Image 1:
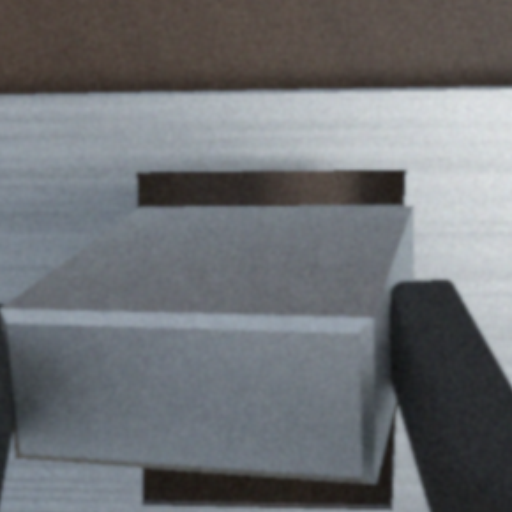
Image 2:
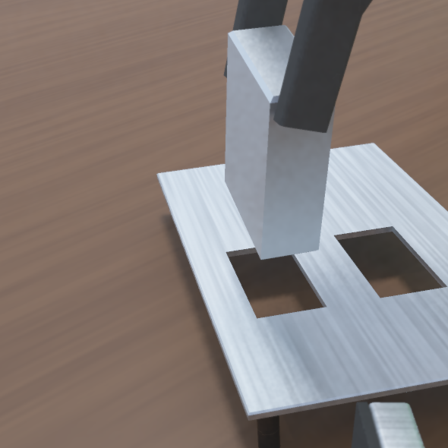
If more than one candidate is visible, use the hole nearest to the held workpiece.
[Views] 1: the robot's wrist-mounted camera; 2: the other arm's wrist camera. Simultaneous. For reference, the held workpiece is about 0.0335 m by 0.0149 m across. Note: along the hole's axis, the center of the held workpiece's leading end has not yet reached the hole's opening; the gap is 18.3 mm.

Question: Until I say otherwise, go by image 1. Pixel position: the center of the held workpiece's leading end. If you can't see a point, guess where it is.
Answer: [275, 263]

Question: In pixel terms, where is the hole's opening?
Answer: [269, 235]

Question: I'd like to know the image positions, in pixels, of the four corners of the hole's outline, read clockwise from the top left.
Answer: [136, 171], [406, 169], [401, 298], [138, 298]

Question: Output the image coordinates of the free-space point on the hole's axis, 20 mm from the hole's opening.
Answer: [275, 269]

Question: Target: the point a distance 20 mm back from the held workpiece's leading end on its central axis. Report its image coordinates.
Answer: [240, 311]

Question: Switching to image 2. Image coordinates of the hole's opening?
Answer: [273, 277]

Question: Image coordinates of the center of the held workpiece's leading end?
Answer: [269, 216]

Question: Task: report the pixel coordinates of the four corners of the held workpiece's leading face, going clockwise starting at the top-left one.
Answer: [229, 185], [274, 179], [313, 251], [263, 259]

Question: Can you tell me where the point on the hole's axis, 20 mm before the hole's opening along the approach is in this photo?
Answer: [270, 210]

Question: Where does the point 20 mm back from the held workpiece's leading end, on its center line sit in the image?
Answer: [273, 152]

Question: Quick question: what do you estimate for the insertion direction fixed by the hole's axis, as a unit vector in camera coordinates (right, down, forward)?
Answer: [0.07, 0.89, 0.45]

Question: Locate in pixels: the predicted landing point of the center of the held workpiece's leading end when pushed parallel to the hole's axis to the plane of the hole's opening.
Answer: [271, 277]

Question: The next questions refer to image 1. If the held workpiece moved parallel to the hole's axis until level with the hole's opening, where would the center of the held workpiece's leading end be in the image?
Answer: [269, 232]

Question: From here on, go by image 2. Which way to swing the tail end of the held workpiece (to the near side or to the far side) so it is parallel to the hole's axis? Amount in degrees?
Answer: 12° to the far side

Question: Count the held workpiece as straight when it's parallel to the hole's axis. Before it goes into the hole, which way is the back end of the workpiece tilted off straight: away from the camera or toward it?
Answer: The back end is tilted 12° toward the camera.

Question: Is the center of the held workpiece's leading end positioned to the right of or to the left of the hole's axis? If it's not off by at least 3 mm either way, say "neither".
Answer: neither

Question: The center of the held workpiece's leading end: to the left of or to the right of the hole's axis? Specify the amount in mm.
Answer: 0 mm

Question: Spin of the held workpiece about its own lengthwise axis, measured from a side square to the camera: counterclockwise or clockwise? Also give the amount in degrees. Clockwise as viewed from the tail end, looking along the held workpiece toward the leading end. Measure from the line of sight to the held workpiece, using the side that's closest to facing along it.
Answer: 20° counterclockwise

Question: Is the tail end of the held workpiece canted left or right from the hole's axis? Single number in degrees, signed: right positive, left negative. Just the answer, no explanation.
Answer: 5

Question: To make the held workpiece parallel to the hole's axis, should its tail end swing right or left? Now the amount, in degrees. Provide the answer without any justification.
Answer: 5° left

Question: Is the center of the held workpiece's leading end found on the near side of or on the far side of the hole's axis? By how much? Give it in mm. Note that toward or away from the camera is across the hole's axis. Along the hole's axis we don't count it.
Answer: 0 mm

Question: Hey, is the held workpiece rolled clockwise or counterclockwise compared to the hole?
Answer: counterclockwise

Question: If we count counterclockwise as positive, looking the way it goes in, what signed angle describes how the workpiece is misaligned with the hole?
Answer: 3°

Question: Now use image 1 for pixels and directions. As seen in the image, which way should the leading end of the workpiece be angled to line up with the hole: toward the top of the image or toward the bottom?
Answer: bottom

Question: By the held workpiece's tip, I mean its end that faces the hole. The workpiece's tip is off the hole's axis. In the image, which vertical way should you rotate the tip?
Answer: Down
